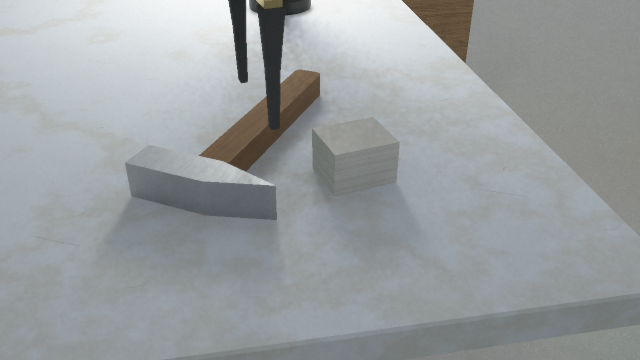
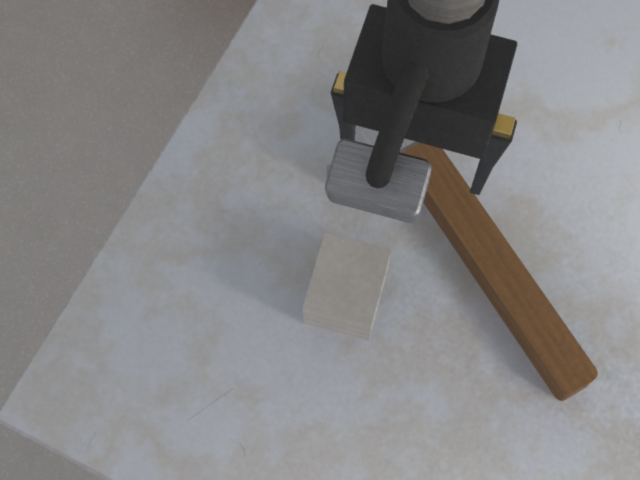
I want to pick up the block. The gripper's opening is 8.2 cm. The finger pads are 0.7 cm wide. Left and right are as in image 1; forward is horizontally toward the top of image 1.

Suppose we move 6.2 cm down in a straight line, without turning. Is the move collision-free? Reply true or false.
false
